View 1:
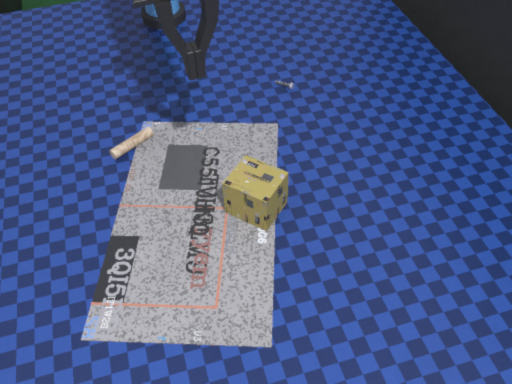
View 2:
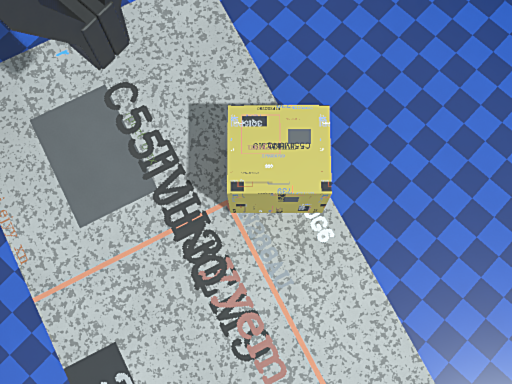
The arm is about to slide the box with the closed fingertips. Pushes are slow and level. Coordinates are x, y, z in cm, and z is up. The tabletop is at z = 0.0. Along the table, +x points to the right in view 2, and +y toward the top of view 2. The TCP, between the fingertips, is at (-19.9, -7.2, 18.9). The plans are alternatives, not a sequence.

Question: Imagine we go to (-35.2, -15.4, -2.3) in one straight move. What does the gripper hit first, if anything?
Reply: The table

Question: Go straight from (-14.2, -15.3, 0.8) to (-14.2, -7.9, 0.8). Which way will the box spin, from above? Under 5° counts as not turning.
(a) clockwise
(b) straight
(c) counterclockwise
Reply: a

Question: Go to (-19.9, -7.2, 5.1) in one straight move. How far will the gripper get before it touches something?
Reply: All the way
